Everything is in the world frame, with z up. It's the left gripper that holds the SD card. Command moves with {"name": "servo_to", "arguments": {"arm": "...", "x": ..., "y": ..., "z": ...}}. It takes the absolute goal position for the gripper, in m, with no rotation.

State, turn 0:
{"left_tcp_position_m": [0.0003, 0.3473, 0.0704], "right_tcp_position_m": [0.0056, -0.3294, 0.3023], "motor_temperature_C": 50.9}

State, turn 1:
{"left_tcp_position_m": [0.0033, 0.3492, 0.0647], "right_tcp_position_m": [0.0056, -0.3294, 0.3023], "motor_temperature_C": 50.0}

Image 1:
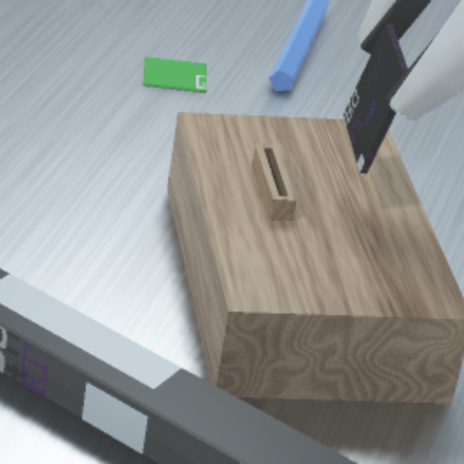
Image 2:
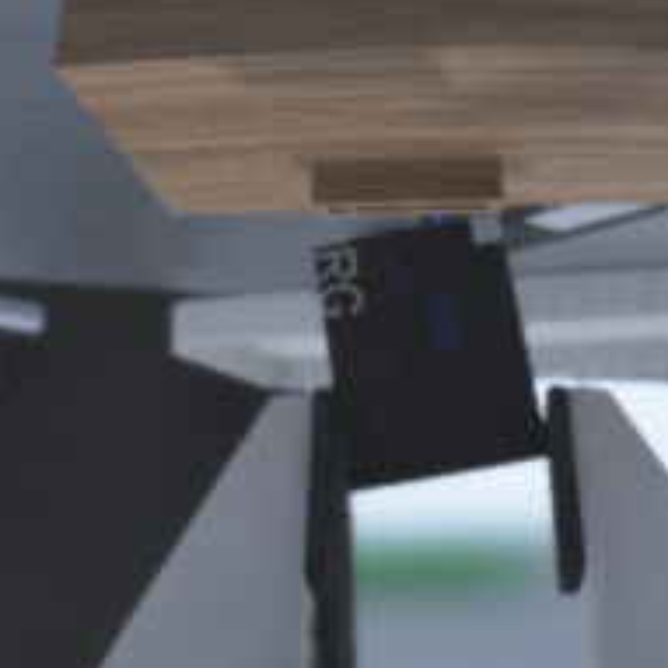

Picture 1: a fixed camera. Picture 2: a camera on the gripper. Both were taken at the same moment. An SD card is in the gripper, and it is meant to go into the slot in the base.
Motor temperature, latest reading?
50.0 C
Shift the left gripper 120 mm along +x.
{"name": "servo_to", "arguments": {"arm": "left", "x": 0.1233, "y": 0.3492, "z": 0.0647}}
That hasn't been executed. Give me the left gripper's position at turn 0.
[0.0003, 0.3473, 0.0704]
